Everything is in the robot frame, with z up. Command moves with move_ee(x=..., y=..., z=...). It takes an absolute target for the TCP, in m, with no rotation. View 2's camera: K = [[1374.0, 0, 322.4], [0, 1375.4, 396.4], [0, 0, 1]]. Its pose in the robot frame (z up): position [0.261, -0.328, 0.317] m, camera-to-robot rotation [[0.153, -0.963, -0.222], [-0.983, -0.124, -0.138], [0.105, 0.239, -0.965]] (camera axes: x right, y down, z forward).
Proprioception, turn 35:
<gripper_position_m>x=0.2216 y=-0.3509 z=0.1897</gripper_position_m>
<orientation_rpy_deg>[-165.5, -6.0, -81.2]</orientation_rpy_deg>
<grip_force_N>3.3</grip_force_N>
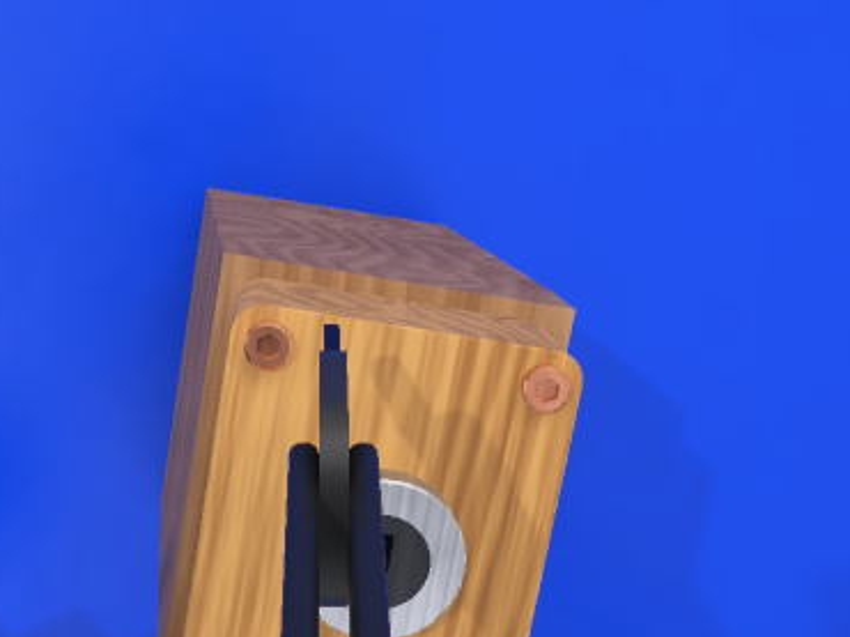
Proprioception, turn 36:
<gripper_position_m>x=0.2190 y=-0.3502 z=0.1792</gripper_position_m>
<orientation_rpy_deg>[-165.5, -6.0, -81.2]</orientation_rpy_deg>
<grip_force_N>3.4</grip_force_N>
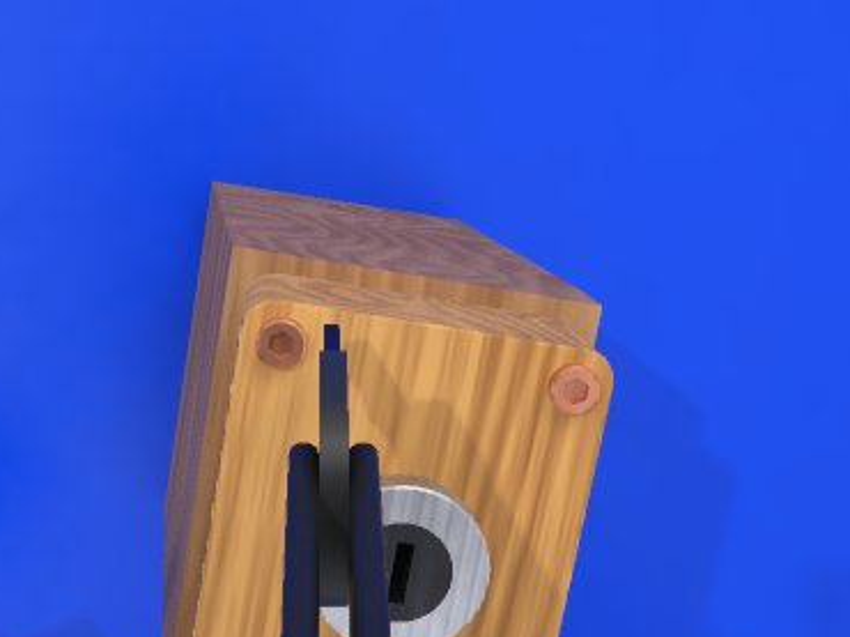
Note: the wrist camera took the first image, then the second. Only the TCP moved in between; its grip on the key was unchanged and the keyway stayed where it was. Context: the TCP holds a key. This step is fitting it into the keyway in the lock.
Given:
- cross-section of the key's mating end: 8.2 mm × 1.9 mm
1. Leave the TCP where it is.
move_ee(x=0.2190, y=-0.3502, z=0.1792)
